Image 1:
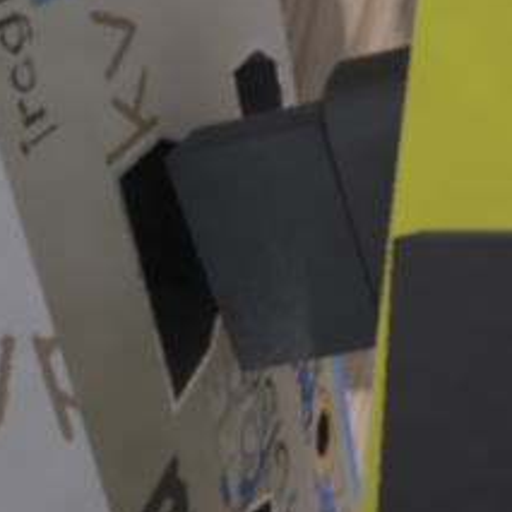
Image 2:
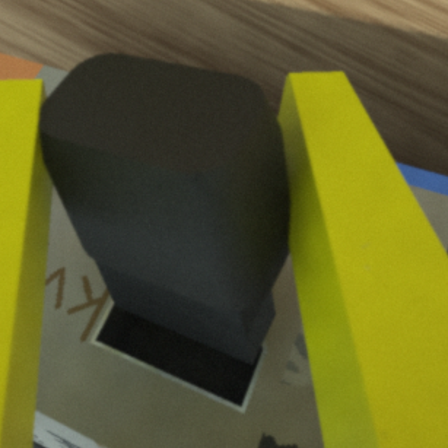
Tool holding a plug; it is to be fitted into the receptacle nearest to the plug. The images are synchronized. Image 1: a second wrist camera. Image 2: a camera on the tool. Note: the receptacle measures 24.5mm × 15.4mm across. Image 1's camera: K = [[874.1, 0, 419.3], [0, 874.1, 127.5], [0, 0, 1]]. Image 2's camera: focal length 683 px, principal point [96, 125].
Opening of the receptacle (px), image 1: [181, 255]
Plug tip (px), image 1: [223, 237]
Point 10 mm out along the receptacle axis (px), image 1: [276, 254]
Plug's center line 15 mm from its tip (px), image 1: [359, 209]
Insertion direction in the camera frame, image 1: [-0.98, 0.04, 0.18]
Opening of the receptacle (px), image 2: [184, 327]
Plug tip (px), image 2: [200, 295]
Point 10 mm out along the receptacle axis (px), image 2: [179, 302]
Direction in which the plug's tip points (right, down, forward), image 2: [0.26, 0.71, 0.66]
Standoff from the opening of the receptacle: 2.4 mm
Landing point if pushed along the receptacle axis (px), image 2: [201, 302]
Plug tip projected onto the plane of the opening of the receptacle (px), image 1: [201, 238]

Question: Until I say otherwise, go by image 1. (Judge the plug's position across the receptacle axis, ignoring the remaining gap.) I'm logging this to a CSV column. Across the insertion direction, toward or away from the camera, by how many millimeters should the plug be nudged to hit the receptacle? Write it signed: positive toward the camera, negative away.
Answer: 4.8

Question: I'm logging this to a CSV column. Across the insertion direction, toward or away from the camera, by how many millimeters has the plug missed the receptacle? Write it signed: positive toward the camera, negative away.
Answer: -4.8

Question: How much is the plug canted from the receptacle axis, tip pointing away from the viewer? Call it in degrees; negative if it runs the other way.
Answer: -1

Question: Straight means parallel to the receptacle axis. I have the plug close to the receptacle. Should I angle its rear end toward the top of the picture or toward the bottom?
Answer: Bottom

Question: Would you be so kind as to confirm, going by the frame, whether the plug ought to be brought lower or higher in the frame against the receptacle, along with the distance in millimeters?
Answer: Lower, 1.7 mm

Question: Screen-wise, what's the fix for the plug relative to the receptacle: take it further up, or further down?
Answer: Take it further down on the screen.

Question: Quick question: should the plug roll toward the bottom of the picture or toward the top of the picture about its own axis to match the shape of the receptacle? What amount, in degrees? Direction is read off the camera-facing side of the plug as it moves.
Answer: Down, 3°

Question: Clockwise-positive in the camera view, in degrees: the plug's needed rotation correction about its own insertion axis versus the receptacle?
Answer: -3°
